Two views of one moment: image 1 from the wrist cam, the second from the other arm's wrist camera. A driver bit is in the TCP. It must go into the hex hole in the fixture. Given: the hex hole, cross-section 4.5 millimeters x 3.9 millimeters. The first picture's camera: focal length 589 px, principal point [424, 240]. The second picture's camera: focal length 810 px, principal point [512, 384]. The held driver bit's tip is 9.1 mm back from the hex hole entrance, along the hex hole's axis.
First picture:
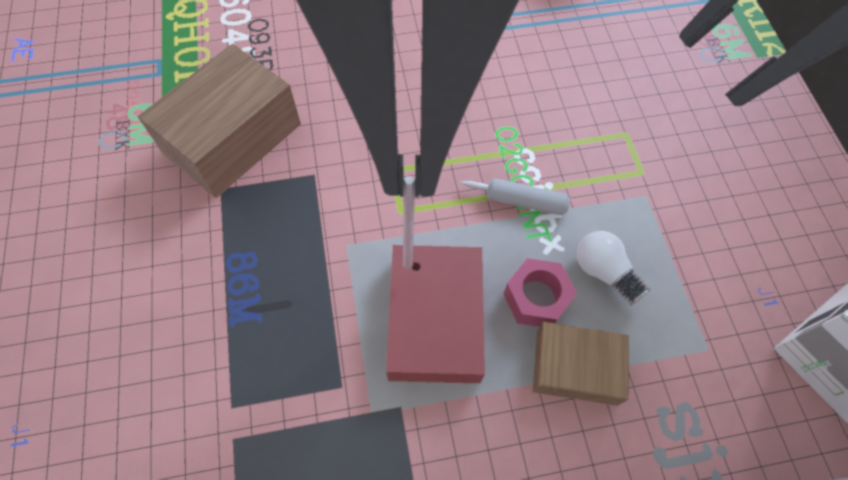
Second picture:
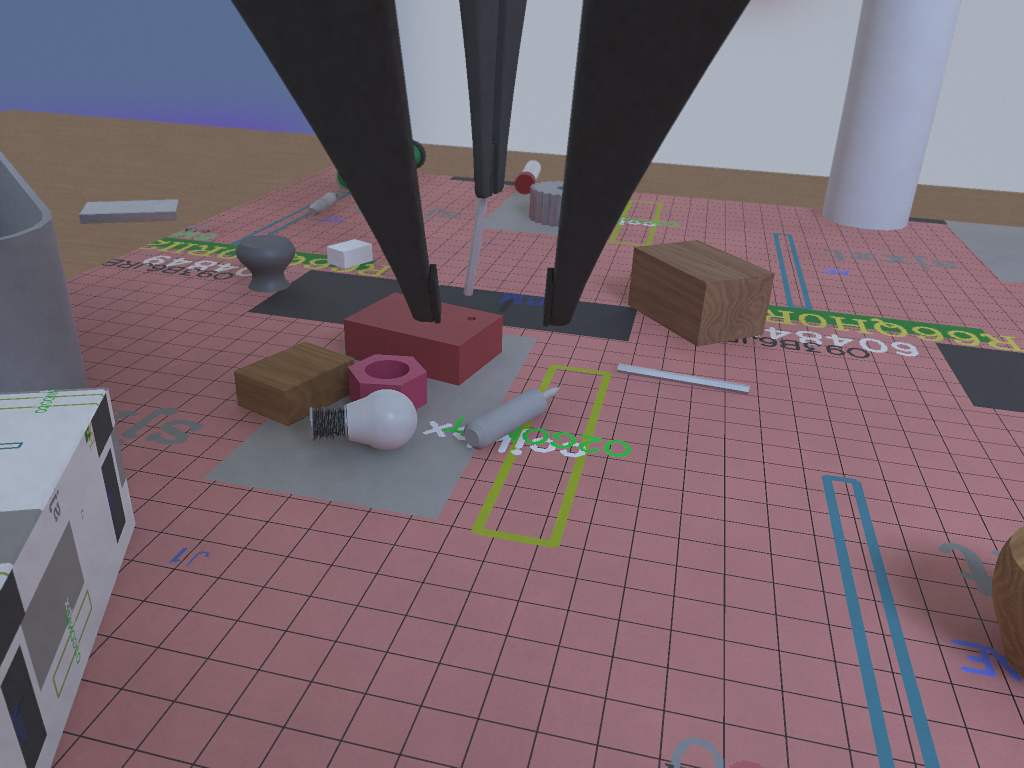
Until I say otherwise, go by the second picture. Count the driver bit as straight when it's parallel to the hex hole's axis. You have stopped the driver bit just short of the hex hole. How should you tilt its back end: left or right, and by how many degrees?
Left, 8°

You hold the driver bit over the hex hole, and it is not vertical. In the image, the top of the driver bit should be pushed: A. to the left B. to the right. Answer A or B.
A
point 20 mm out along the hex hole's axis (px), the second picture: [472, 273]

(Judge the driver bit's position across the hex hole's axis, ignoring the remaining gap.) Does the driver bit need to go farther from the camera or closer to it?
Closer to the camera, by 4.6 mm.

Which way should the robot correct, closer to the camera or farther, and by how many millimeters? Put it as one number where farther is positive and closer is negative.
-4.6 mm
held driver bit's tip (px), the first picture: [407, 265]

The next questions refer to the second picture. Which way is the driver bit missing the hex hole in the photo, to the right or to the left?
It's missing it to the left.

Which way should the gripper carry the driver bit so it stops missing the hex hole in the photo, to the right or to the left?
It should carry it to the right.
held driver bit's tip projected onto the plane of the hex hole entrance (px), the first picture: [407, 274]
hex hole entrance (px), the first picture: [416, 266]
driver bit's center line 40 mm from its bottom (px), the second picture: [482, 203]
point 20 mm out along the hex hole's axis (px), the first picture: [416, 246]
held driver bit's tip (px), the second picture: [467, 294]
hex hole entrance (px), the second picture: [471, 318]

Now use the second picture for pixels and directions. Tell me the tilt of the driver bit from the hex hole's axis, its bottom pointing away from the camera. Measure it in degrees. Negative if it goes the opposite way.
5
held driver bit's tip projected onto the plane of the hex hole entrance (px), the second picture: [467, 314]
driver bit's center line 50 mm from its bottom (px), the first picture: [409, 186]
